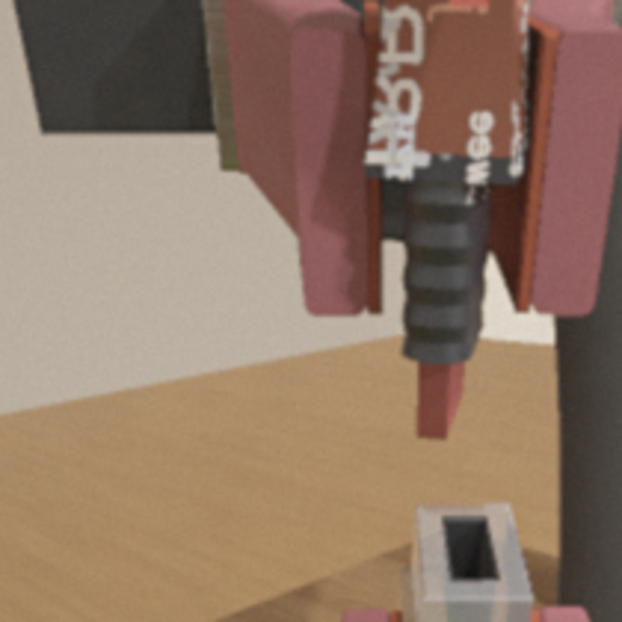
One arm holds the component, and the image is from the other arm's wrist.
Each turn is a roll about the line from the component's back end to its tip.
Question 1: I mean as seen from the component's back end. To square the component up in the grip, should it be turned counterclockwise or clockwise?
Counterclockwise
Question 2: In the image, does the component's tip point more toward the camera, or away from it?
Away
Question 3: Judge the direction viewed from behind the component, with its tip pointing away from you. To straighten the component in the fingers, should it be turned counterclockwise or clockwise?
Counterclockwise
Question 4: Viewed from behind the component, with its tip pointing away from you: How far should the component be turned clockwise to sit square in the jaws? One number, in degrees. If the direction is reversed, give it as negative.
-14
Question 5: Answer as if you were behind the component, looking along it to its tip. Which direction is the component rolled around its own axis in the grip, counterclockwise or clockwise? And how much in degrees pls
Clockwise, 14 degrees
